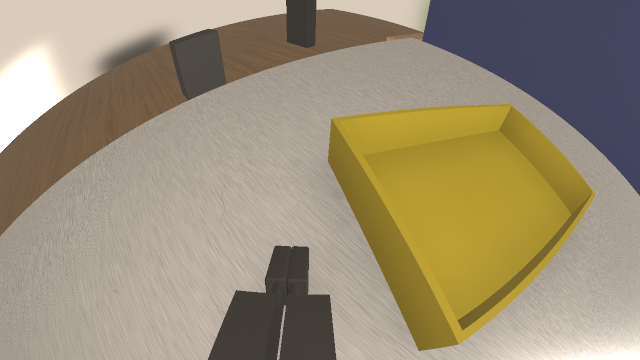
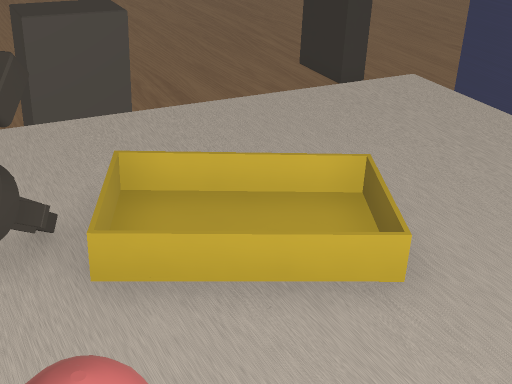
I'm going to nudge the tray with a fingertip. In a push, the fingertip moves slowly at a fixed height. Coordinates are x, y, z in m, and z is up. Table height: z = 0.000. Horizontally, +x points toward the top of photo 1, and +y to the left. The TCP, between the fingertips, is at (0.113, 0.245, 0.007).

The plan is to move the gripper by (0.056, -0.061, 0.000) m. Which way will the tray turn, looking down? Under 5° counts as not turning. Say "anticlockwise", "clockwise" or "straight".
clockwise

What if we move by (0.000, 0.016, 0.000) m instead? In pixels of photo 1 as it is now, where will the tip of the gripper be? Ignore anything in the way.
(260, 256)

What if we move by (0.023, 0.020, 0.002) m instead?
(258, 218)

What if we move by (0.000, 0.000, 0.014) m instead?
(289, 247)
